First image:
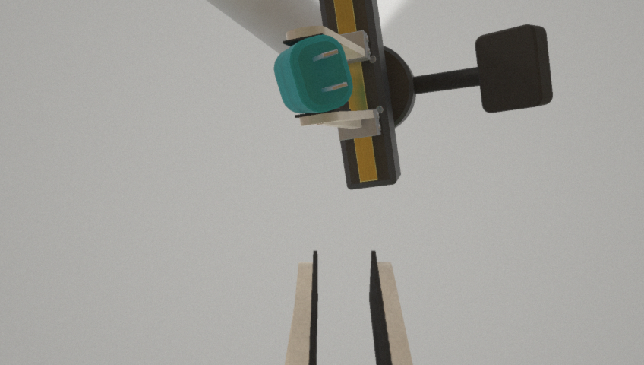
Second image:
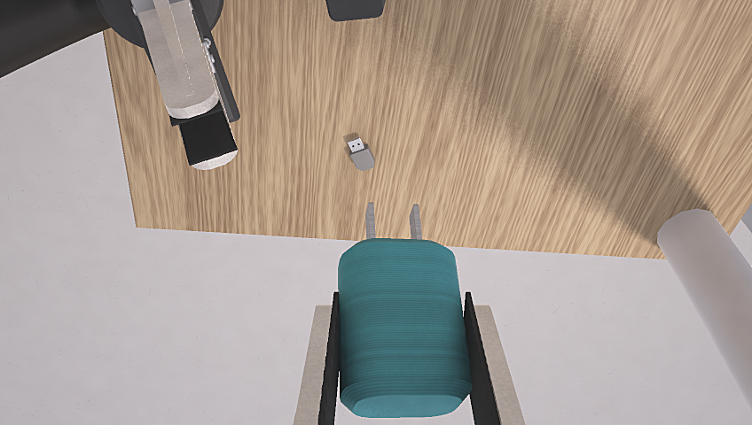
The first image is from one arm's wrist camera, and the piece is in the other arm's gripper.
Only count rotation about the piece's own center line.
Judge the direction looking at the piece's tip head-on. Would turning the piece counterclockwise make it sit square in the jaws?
No
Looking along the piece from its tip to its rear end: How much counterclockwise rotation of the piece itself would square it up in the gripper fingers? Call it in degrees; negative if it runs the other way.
-9
